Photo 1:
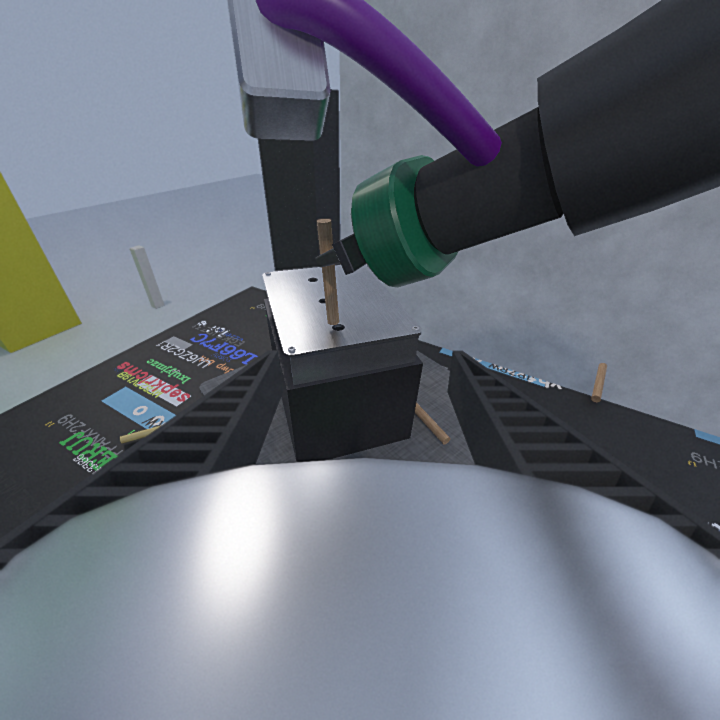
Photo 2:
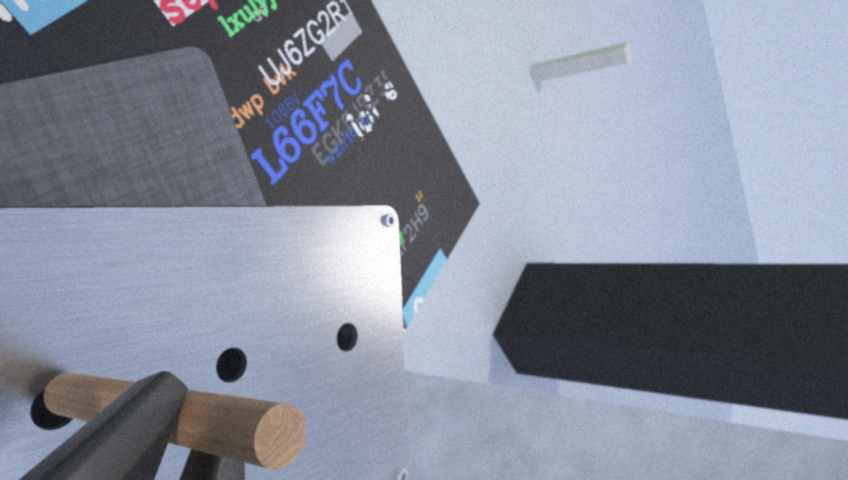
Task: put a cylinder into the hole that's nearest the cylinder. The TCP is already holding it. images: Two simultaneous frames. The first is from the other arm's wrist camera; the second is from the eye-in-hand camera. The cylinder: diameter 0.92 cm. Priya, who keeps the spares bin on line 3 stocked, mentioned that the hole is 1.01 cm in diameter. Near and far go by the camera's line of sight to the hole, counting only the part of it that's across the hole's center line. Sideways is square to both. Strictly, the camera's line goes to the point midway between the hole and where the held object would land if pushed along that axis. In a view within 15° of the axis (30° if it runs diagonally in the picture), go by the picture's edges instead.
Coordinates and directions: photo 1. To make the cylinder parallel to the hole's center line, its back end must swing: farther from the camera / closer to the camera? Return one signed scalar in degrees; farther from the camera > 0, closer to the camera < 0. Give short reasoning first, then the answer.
If it were straight, the cylinder would be seen about 59° from end-on
It's seen about 59° from end-on
Its back end leans 59 - 59 = 0°
=> 0
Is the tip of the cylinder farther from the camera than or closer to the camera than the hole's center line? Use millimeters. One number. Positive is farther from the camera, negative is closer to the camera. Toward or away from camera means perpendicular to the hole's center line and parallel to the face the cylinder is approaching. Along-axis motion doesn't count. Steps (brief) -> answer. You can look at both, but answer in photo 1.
Photo 1: tip at [333, 322], hole at [338, 327]
Photo 2: tip at [67, 393], hole at [55, 407]
Let g be the gap along the axis, d the offset away from photo 1's camera, and s the offset to the right in photo 1
s ≈ -3.8 mm
In photo 1 it looks 4.1 mm out along the axis: 0.85 g + 0.53 d = 4.1
In photo 2 it looks 0.4 mm out along the axis: 0.38 g + 0.86 d + 0.35 s = 0.4
Solving: g = 4.9 mm, d = -0.2 mm
=> -0.2
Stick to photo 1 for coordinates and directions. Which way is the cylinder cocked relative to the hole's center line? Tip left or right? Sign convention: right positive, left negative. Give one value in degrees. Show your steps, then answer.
Tip at [333, 322]
50 mm back along its center line: [327, 259]
If it were straight, that would be at [331, 259]
The difference has a component of 4.4 px left
At about 1.46 px/mm, that's 4.4 / 1.46 = 3.0 mm
Its back end leans asin(3.0 / 50) = 3° that way, so its tip points right
=> +3
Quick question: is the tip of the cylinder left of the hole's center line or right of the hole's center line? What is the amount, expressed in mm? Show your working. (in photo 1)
Tip at [333, 322], hole at [338, 327]
Gap along the axis ≈ 5.0 mm
Pushed straight in, it lands at [333, 327]
Its miss has a component of 4.8 px left
Scale that way ≈ 1.28 px/mm
Offset = 4.8 / 1.28 = 3.8 mm
=> Left, 3.8 mm
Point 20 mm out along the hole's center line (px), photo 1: [338, 304]
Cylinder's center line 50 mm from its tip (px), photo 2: [187, 417]
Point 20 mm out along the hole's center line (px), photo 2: [92, 422]
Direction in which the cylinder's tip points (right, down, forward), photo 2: [-0.78, 0.08, 0.62]
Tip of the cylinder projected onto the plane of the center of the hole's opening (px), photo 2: [58, 390]
